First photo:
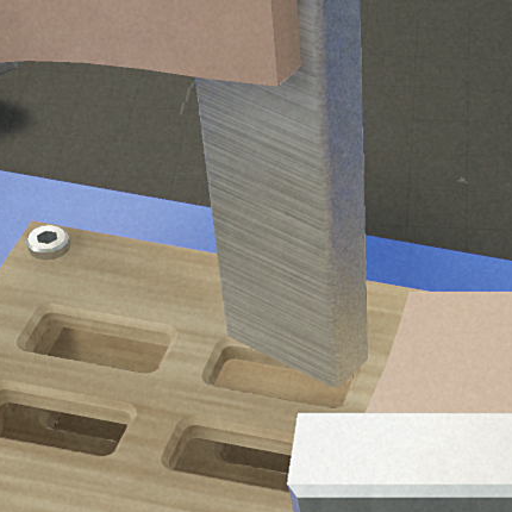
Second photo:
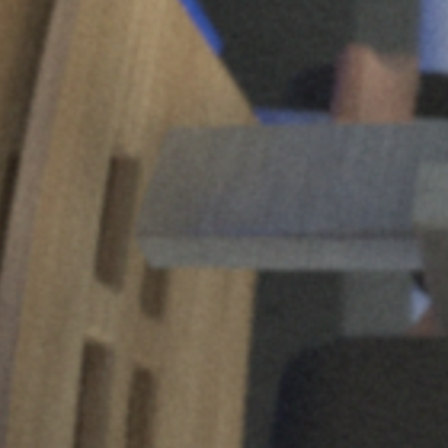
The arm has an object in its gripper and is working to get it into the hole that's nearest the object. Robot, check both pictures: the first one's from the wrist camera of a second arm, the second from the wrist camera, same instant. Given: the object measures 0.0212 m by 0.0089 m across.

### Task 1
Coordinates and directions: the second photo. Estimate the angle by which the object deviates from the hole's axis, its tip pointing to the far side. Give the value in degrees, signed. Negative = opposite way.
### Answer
1
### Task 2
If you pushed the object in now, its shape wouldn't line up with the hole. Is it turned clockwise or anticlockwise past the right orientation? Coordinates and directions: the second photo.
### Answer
It's turned clockwise past it.
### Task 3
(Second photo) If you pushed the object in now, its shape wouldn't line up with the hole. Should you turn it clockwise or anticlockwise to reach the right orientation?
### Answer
Turn it anticlockwise.
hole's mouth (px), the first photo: (281, 371)
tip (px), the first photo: (297, 344)
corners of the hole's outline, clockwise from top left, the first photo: (224, 339), (356, 363), (340, 405), (205, 380)
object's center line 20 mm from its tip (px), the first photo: (289, 241)
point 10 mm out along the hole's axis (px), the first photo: (277, 325)
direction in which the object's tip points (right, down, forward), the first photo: [-0.07, 0.67, 0.74]
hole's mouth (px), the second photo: (117, 213)
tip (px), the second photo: (160, 195)
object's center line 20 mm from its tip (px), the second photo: (287, 194)
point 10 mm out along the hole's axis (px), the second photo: (178, 213)
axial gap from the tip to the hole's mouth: 0.67 cm
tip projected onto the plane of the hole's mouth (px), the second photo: (120, 195)
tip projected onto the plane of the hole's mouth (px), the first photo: (299, 375)
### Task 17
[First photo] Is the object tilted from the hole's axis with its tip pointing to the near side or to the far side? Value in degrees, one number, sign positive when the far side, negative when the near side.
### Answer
-1
